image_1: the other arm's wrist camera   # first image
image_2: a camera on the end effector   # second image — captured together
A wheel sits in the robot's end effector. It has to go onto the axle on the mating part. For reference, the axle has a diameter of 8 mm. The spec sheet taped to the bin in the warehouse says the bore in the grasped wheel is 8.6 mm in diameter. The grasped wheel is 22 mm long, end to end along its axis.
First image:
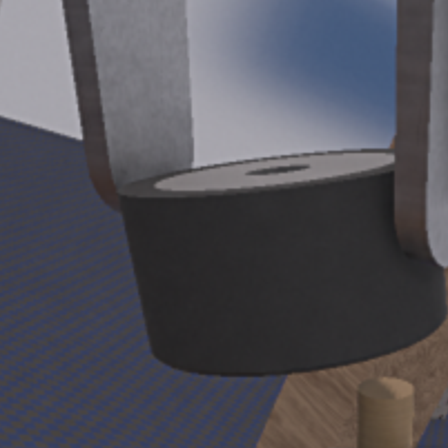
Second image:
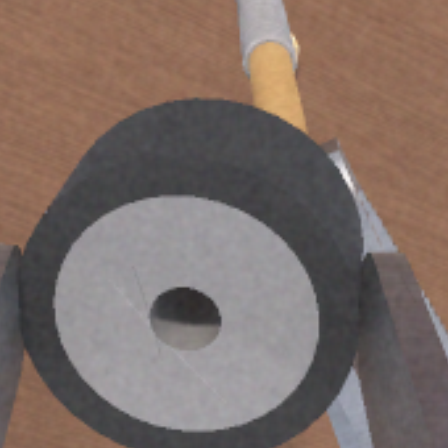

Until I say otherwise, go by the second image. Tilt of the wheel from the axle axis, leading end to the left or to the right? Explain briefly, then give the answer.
Leading end at (210, 242)
20 mm back along its center line: (187, 313)
If it were straight, that would be at (211, 316)
The difference has a component of 23.9 px to the left
At about 8.41 px/mm, that's 23.9 / 8.41 = 2.8 mm
Its back end leans asin(2.8 / 20) = 8° that way, so its leading end points to the right
Final answer: Right
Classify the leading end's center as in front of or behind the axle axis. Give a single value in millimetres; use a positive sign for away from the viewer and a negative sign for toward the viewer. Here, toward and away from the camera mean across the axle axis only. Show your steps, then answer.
The second image: leading end at (210, 242), axle at (292, 195)
The first image: leading end at (300, 330), axle at (385, 388)
Let g be the gap along the axis, d the offset away from the second image's camera, and s the offset to the right in the second image
s ≈ -11.8 mm
In the second image it looks 4.3 mm out along the axis: 0.41 g + 0.91 d + 0.08 s = 4.3
In the first image it looks 7.7 mm out along the axis: 0.92 g - 0.37 d - 0.13 s = 7.7
Solving: g = 7.6 mm, d = 2.3 mm
Final answer: +2.3
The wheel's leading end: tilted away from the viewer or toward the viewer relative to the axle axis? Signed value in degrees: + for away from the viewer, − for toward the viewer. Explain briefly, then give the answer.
Leading end at (210, 242)
20 mm back along its center line: (187, 313)
If it were straight, that would be at (211, 316)
The difference has a component of 4.0 px toward the viewer
At about 7.34 px/mm, that's 4.0 / 7.34 = 0.5 mm
Its back end leans asin(0.5 / 20) = 1° that way, so its leading end points away from the viewer
Final answer: +1
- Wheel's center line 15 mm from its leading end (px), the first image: (285, 221)
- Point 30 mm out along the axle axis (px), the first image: (391, 169)
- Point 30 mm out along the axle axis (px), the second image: (311, 298)
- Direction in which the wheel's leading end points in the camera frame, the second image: [0.12, -0.44, 0.89]
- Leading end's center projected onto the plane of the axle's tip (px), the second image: (210, 218)
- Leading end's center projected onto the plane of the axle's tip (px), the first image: (302, 381)
